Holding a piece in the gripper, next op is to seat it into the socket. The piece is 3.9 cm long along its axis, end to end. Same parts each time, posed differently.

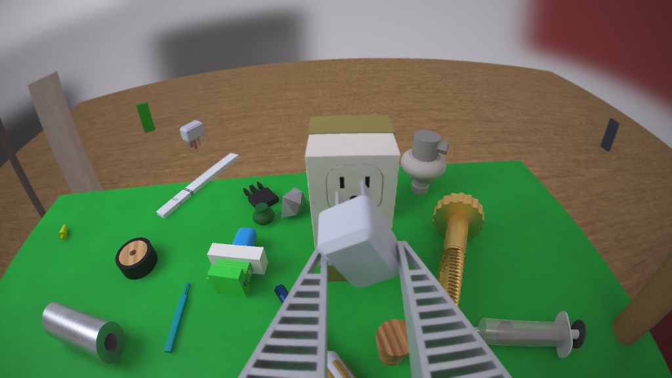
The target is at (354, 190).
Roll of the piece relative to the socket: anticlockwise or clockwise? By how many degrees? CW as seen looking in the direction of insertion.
27.6° anticlockwise

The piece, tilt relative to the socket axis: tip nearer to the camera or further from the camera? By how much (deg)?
3.9° nearer
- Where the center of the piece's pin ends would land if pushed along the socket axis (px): (355, 183)

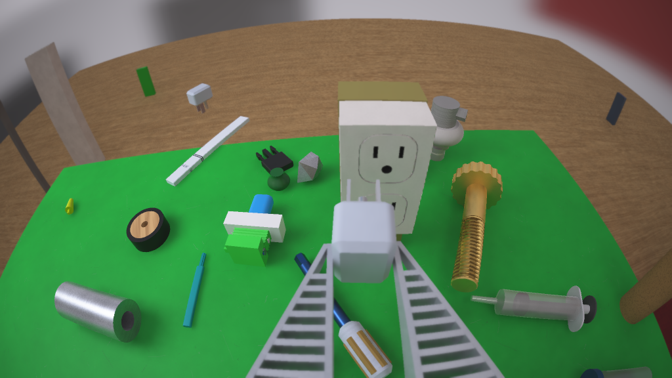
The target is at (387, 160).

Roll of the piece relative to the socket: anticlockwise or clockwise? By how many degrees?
0.1° anticlockwise

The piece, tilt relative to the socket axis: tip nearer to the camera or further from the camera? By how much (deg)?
5.5° nearer
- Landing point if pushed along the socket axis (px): (361, 166)

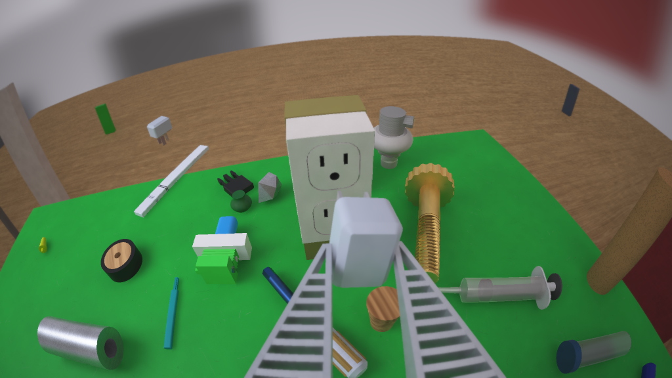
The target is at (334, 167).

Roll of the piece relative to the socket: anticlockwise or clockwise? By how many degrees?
10.2° clockwise

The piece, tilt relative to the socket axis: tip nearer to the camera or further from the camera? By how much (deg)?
9.6° further
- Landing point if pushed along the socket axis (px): (341, 170)

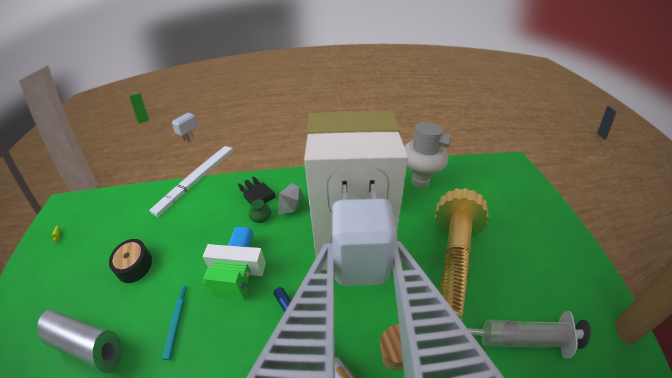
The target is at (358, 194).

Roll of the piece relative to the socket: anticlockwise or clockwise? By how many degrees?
0.0°

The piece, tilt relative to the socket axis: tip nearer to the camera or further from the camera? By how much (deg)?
1.2° nearer
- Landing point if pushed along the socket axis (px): (357, 194)

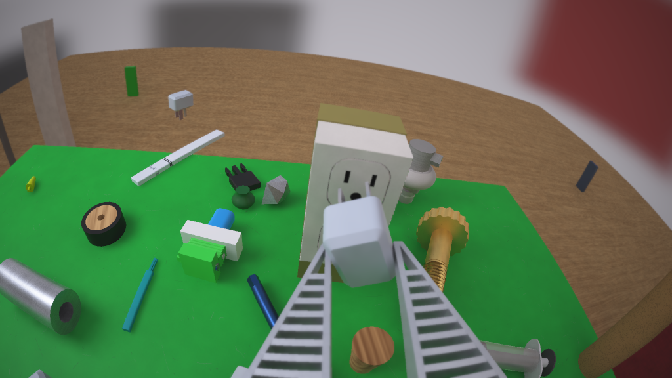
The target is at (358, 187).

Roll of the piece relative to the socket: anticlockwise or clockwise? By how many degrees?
26.6° anticlockwise

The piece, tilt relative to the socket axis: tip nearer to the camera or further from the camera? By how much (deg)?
3.9° nearer
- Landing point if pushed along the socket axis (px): (357, 190)

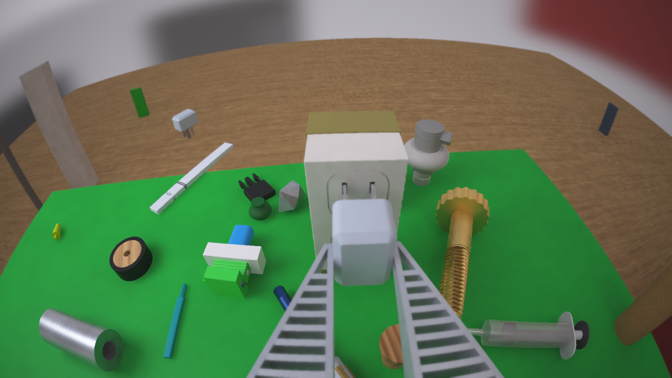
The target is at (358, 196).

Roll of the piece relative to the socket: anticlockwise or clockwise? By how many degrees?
0.0°

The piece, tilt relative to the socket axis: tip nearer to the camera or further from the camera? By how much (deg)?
0.0°
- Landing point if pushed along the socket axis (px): (358, 196)

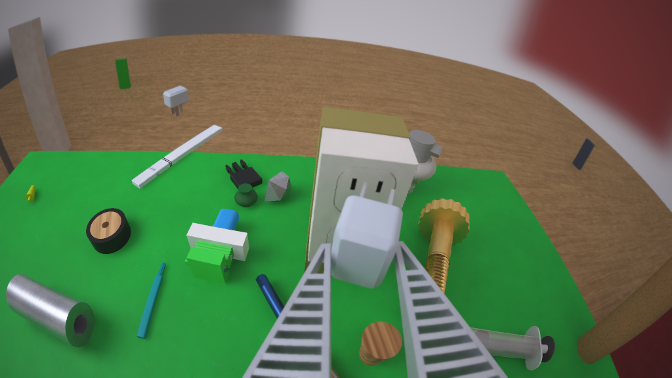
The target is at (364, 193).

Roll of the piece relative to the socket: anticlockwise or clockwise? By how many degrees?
1.6° anticlockwise
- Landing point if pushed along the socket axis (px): (374, 188)

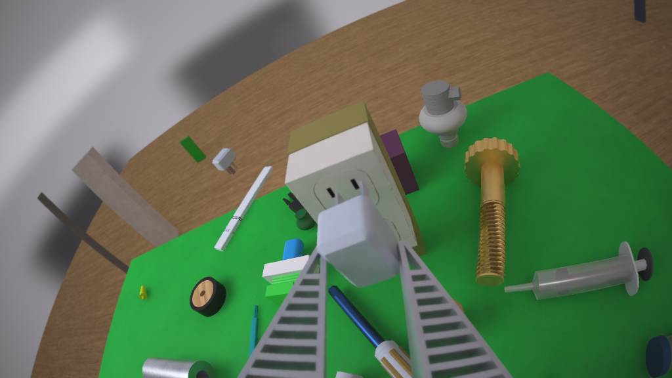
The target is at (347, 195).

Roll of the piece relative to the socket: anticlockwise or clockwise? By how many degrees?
5.5° anticlockwise

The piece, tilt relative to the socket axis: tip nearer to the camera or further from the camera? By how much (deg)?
2.5° further
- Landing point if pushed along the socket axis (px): (355, 187)
